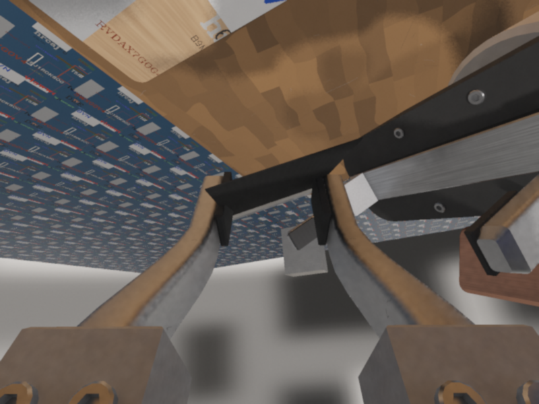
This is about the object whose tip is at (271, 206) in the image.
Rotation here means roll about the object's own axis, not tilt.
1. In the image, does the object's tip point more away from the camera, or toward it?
away
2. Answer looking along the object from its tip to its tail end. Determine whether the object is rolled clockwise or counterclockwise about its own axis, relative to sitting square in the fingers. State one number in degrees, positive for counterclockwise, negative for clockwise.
-19
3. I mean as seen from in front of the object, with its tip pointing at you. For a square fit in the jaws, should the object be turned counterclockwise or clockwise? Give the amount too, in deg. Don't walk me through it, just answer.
counterclockwise, 19 deg
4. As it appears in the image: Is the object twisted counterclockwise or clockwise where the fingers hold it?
counterclockwise
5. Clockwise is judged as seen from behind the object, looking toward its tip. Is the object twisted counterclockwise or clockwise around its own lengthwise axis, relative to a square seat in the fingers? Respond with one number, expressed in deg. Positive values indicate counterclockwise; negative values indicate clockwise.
19
